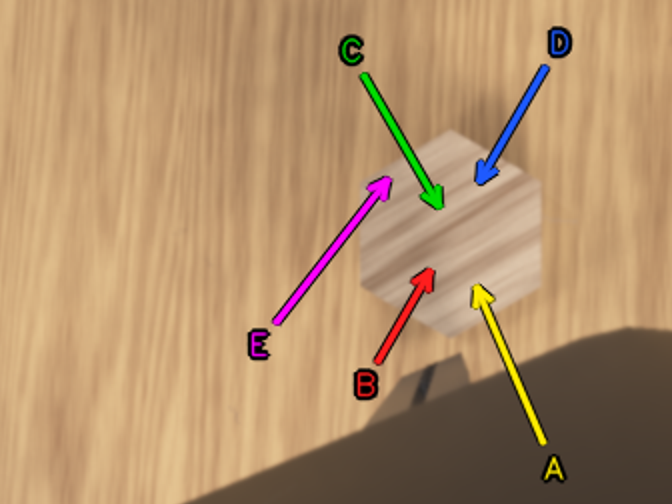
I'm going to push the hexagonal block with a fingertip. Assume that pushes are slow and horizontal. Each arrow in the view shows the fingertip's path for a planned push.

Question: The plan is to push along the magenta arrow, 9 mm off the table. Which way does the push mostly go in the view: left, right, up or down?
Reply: up

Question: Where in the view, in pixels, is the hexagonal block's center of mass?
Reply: (452, 231)

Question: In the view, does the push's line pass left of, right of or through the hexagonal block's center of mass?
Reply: Left of it

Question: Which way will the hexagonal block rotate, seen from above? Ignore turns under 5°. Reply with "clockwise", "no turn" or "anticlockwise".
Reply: clockwise
